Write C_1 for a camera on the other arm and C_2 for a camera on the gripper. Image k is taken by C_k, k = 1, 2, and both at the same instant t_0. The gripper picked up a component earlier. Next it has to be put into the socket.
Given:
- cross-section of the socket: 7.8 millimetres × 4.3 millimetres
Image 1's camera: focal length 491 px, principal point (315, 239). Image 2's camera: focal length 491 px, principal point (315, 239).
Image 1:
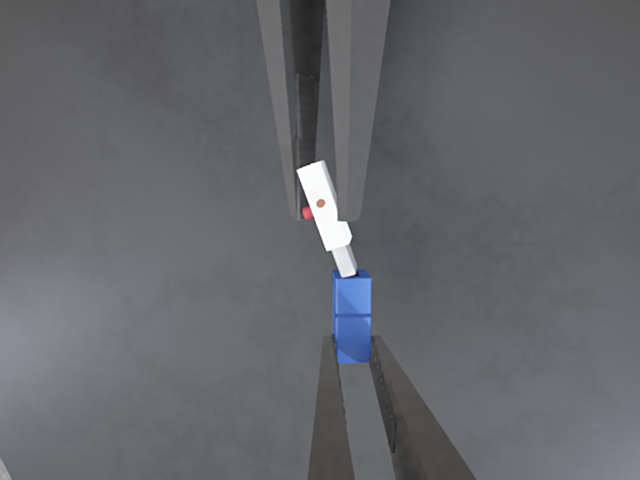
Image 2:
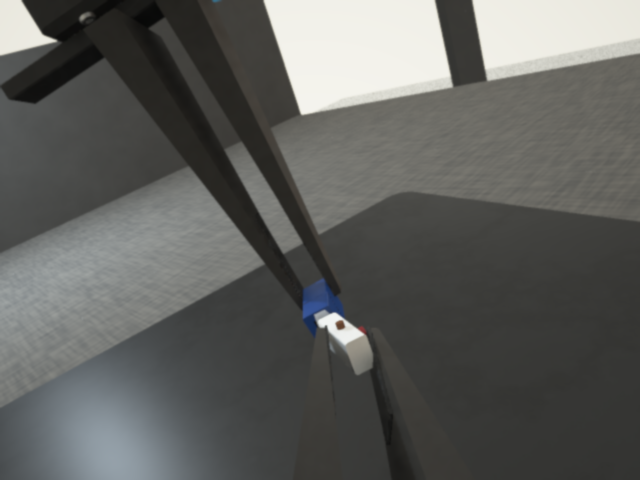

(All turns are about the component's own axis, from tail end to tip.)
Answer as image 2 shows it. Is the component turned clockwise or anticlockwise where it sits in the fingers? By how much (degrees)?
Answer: 22 degrees anticlockwise
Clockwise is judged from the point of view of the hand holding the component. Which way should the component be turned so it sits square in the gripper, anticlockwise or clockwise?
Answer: clockwise
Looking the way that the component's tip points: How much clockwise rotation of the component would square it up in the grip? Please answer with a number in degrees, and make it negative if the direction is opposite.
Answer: +22
